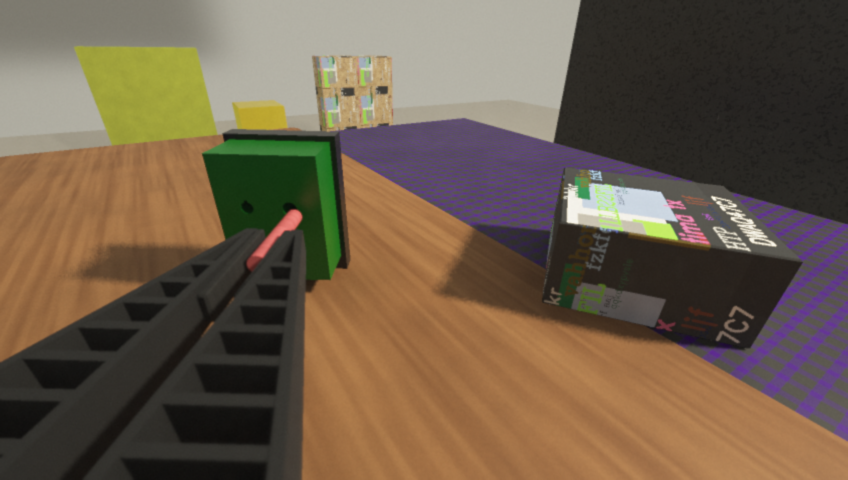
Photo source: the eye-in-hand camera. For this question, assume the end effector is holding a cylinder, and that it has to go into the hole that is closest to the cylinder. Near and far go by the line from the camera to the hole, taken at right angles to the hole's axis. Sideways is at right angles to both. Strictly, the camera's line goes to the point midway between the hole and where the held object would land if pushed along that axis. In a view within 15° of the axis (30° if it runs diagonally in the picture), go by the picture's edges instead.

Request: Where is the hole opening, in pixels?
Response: x=289, y=209
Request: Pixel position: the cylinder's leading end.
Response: x=294, y=216
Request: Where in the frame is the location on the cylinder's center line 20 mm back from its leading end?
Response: x=277, y=238
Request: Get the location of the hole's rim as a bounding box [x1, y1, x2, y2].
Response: [282, 202, 297, 216]
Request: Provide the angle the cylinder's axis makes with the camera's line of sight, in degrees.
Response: 24.4
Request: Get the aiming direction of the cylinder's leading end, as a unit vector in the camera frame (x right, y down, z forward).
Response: [-0.07, -0.39, 0.92]
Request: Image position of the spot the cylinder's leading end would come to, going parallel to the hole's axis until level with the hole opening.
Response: x=297, y=212
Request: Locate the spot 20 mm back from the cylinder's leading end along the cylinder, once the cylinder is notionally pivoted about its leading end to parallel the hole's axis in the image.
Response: x=272, y=244
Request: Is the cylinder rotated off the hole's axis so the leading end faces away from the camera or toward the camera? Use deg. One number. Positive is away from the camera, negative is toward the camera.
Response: 7.5
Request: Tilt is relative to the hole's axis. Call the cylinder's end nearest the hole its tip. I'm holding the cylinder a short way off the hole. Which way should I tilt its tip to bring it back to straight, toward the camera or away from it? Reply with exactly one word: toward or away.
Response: toward
